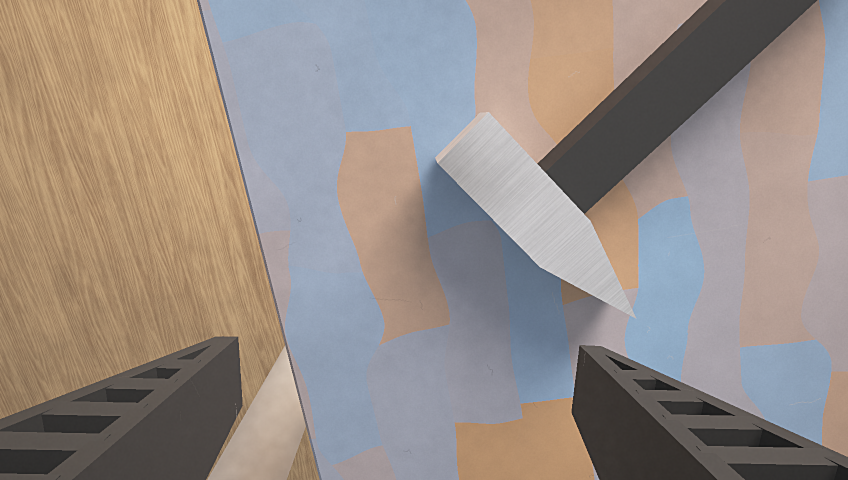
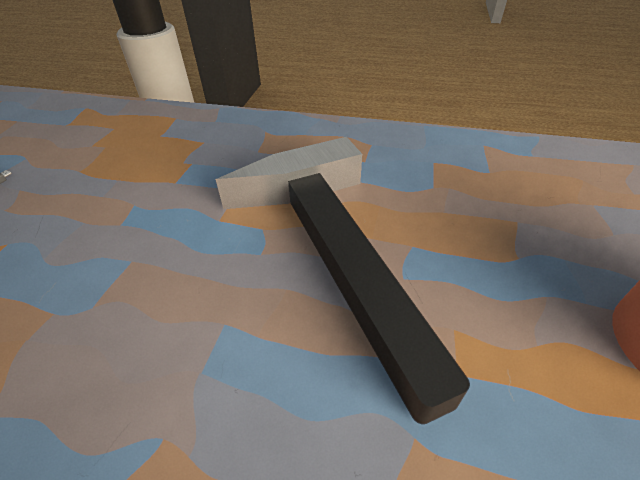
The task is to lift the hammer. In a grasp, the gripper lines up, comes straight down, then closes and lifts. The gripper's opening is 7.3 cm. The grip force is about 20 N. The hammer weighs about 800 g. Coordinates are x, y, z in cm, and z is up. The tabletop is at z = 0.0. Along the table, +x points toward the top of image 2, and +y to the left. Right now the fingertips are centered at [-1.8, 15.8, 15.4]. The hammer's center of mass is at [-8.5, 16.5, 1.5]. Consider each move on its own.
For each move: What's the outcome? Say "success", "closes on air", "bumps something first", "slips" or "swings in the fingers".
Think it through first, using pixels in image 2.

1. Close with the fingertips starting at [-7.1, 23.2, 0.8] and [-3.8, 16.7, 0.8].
Open fingertips: [232, 179] and [306, 157]
Their height above the table: 0.8 cm
Way in: clear.
Between the pads: nothing. They close 0.6 cm to the side of it.
Answer: closes on air

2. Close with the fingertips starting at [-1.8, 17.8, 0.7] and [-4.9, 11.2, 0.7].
Open fingertips: [296, 146] and [365, 163]
Their height above the table: 0.7 cm
Way in: clear.
The fingers overlap it by 2.4 cm from their tips.
They meet a corner or a slope.
That's too steep for friction to hold.
Answer: slips
